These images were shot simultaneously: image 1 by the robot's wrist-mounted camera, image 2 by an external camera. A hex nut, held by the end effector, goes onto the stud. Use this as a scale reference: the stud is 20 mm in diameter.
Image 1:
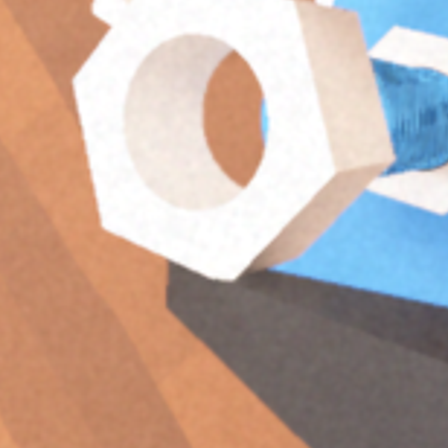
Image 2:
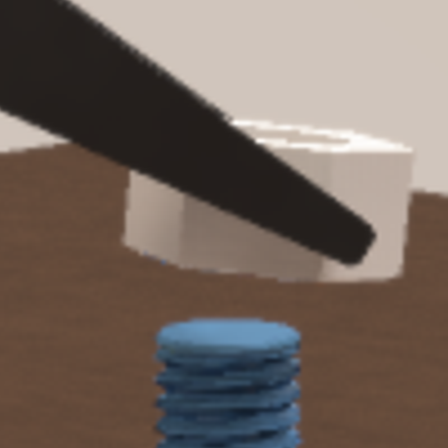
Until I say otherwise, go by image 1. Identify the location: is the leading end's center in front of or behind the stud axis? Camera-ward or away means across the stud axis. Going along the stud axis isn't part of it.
behind
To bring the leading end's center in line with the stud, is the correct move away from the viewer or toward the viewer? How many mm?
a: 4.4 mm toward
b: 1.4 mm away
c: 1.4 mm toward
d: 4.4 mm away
a
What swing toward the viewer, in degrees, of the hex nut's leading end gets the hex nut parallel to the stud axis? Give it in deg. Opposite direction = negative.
-6.1
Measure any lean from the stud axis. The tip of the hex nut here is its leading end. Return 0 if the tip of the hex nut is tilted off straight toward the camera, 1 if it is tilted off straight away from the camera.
0
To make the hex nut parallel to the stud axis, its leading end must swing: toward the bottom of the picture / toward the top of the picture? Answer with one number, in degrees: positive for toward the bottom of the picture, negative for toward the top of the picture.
2.3
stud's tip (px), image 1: (322, 118)
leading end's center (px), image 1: (266, 116)
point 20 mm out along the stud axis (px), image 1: (263, 117)
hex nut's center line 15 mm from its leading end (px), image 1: (201, 121)
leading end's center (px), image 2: (261, 262)
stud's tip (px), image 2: (228, 332)
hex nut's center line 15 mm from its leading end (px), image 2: (272, 149)
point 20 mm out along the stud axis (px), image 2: (228, 182)
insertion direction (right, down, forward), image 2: [0.00, 0.98, 0.22]
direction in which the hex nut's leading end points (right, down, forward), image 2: [-0.10, 0.98, 0.16]
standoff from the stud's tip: 9.3 mm
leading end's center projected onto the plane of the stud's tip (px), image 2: (260, 331)
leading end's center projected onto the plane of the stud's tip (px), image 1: (293, 117)
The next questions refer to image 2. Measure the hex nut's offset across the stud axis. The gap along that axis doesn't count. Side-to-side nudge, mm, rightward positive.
-4.3 mm
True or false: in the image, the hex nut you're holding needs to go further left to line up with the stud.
True
